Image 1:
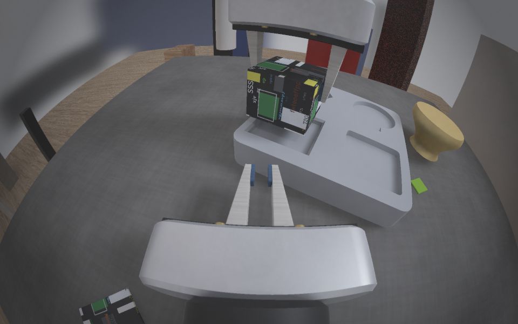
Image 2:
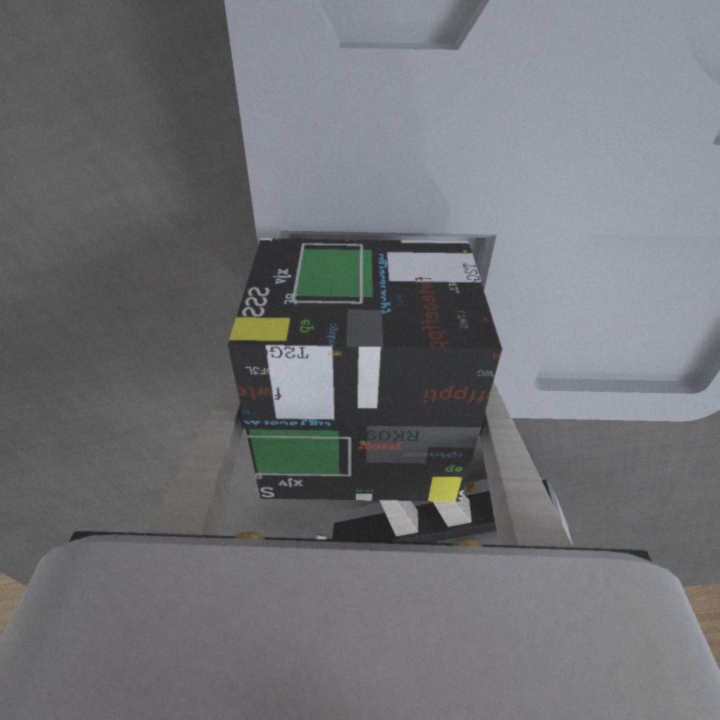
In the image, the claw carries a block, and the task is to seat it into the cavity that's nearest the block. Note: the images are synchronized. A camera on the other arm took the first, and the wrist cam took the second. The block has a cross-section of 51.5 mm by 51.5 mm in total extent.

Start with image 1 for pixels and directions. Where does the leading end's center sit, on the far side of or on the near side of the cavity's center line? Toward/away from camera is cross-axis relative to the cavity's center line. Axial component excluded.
Far side
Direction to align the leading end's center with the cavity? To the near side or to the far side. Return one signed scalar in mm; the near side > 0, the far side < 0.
7.3
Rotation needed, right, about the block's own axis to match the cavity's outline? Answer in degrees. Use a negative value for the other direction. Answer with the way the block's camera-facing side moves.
0
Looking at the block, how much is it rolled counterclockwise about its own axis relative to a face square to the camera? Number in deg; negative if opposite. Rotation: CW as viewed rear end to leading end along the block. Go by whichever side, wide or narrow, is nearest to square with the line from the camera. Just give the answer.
-18
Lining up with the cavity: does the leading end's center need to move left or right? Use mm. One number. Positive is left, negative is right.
-4.3
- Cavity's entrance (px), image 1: (288, 124)
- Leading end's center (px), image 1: (285, 111)
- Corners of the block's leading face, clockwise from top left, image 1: (246, 115), (272, 93), (319, 109), (303, 136)
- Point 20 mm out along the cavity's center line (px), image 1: (291, 105)
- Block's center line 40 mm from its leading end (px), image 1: (292, 69)
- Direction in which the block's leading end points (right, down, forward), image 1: [-0.06, 0.69, 0.72]
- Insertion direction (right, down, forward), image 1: [-0.05, 0.69, 0.72]
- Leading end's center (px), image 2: (362, 322)
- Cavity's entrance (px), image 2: (383, 319)
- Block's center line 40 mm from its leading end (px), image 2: (362, 431)
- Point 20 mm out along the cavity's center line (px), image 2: (384, 363)
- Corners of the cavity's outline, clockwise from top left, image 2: (287, 237), (487, 241), (458, 383), (301, 380)
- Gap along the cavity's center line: 9.2 mm
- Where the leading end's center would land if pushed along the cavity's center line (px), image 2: (362, 303)
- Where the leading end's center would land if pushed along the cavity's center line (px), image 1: (284, 119)
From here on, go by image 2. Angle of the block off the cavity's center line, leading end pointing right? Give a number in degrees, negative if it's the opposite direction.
-1
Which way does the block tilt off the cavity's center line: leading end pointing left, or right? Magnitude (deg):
Left, 1 degree
